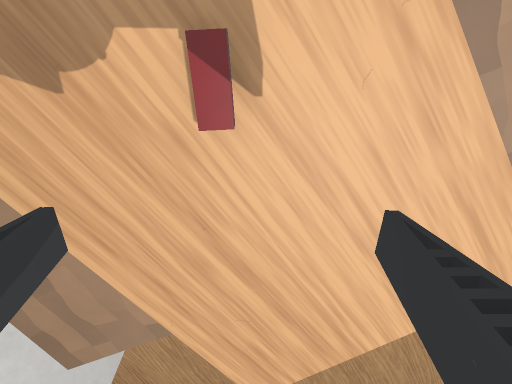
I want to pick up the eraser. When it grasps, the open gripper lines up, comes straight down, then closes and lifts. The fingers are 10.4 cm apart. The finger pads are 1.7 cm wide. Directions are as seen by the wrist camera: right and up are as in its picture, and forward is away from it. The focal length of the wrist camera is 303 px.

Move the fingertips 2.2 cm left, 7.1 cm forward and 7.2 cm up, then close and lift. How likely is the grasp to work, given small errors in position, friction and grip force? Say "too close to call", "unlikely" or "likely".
too close to call

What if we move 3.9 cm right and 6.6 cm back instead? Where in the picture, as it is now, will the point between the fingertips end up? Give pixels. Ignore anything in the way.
(510, 308)

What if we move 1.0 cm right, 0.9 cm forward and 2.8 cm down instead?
(253, 306)

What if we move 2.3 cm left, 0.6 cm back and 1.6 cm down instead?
(143, 285)

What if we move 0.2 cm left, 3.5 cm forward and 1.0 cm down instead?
(225, 243)

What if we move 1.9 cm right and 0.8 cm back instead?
(280, 234)

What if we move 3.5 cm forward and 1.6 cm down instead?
(230, 256)
